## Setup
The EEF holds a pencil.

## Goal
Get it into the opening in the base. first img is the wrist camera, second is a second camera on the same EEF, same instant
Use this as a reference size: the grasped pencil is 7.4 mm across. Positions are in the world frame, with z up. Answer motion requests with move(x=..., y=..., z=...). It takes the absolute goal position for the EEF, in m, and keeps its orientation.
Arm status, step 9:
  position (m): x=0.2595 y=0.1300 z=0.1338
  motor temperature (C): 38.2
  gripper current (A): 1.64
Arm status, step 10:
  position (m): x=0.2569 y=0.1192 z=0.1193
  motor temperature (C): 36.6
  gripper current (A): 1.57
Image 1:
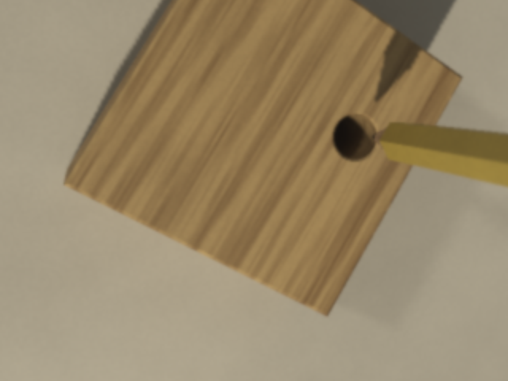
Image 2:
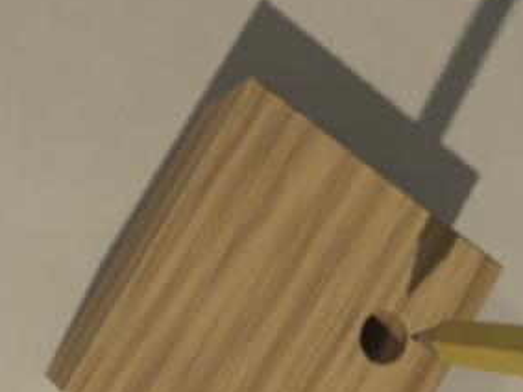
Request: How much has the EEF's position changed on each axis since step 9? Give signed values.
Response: x=-0.0026 y=-0.0108 z=-0.0145
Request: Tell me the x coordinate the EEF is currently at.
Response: 0.2569 m
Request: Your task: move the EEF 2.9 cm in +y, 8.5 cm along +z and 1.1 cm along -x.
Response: move(x=0.2459, y=0.1482, z=0.2043)
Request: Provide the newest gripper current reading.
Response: 1.57 A
